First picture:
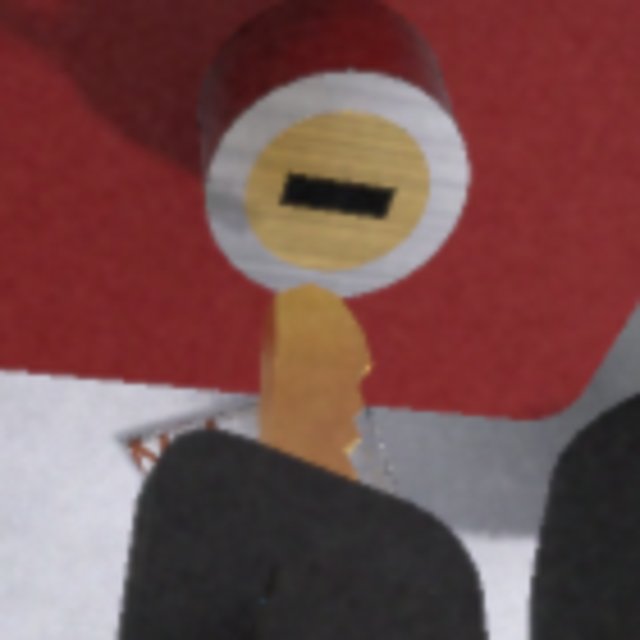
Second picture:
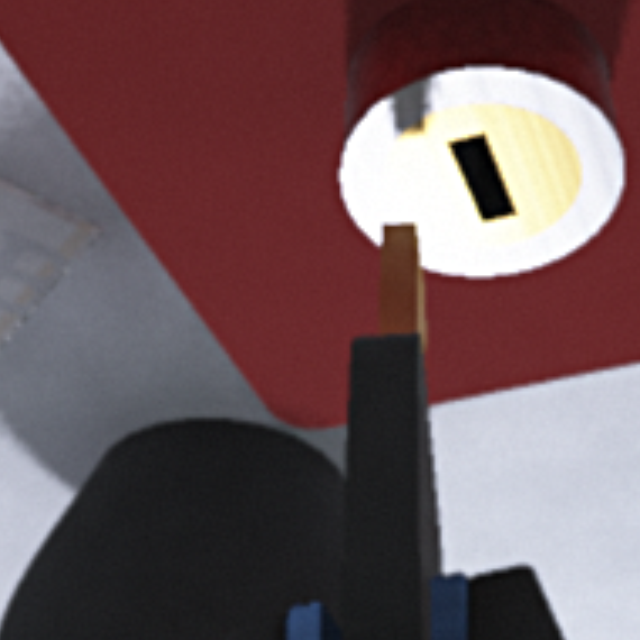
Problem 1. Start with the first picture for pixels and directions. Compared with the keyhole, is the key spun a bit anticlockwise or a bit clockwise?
clockwise
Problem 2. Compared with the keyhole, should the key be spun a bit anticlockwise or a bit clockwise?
anticlockwise
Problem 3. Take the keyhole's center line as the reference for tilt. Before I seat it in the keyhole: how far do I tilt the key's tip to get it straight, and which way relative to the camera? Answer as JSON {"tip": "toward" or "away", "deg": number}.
{"tip": "toward", "deg": 6}
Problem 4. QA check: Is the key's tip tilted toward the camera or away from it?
The tip is tilted 6° away from the camera.
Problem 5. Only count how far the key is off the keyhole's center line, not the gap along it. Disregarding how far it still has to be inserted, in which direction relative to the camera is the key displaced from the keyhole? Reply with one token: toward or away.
away
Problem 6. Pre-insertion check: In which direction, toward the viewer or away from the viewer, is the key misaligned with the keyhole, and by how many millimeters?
Away from the viewer, 5 mm
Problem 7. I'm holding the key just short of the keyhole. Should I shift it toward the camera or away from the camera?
I should shift it toward the camera.
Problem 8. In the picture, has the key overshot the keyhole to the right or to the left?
It has overshot to the left.
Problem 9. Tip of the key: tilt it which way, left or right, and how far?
6° to the left
